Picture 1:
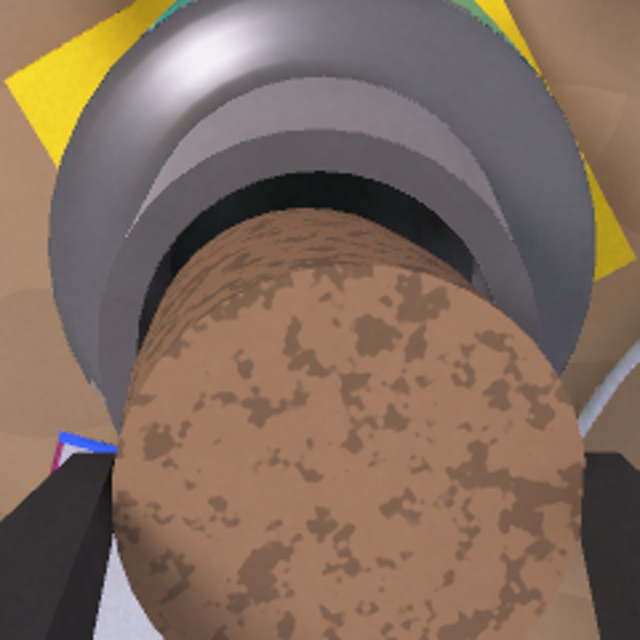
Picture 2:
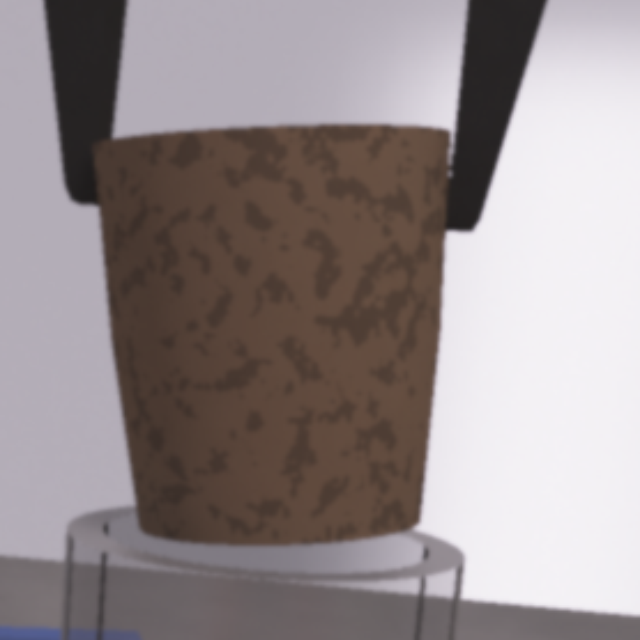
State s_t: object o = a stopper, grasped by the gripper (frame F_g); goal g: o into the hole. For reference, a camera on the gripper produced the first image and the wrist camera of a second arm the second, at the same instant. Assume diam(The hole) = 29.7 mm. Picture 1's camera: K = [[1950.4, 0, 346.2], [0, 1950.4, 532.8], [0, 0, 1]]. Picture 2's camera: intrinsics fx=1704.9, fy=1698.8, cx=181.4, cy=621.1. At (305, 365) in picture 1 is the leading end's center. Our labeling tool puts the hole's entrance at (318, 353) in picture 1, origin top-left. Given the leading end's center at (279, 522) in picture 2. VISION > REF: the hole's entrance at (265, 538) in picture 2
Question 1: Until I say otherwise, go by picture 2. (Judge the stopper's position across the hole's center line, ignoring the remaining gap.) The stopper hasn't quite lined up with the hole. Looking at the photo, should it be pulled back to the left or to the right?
It should be pulled back to the left.

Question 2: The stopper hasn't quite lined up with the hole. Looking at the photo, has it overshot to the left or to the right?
It has overshot to the right.

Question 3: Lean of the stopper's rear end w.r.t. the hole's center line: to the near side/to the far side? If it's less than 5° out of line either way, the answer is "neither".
neither

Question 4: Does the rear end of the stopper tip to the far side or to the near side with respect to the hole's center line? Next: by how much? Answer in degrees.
Far side, 1.1°

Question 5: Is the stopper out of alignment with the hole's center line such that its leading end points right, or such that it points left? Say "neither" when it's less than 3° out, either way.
Right

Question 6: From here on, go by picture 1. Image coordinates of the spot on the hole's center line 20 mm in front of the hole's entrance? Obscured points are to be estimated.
(316, 422)

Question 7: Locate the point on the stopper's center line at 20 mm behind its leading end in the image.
(330, 437)

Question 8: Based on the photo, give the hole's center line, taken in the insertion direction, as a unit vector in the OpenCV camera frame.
[0.00, -0.34, 0.94]

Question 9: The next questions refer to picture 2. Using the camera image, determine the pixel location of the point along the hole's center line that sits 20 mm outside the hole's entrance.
(283, 317)

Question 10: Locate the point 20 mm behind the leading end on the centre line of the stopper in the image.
(274, 300)

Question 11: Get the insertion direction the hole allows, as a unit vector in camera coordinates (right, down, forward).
[-0.07, 0.97, 0.23]

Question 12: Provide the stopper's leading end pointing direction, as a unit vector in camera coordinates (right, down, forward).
[0.03, 0.98, 0.21]

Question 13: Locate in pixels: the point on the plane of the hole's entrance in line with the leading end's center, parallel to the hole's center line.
(278, 538)

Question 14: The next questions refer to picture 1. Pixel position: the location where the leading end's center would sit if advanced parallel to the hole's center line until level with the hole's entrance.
(306, 360)

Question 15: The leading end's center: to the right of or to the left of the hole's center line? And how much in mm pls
Left, 1 mm

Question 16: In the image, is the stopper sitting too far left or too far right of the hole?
Left
